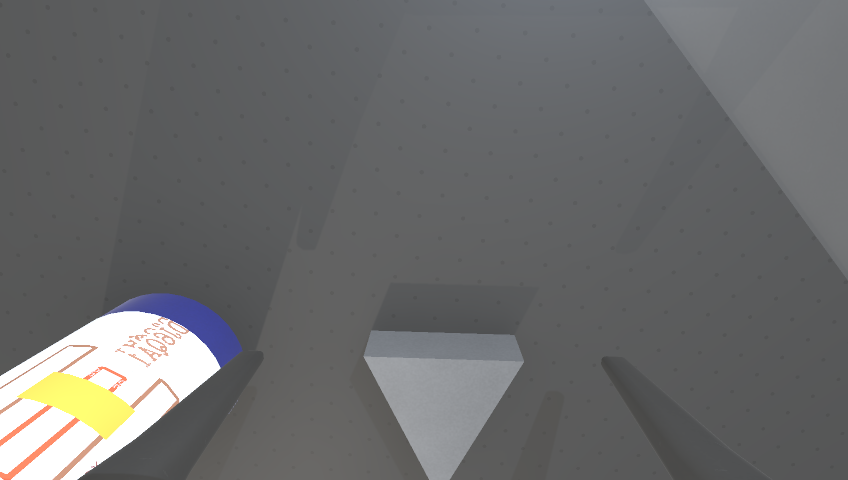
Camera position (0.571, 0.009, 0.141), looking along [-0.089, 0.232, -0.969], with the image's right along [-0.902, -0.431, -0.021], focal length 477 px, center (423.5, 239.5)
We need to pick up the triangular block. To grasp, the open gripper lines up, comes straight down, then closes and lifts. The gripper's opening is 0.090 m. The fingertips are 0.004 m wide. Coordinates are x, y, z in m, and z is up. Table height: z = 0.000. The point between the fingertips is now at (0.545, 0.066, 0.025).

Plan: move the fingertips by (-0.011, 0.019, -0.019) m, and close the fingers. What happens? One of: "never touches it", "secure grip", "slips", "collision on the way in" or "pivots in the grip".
secure grip

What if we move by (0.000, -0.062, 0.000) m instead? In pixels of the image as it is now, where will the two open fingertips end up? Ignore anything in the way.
(356, 142) and (739, 145)
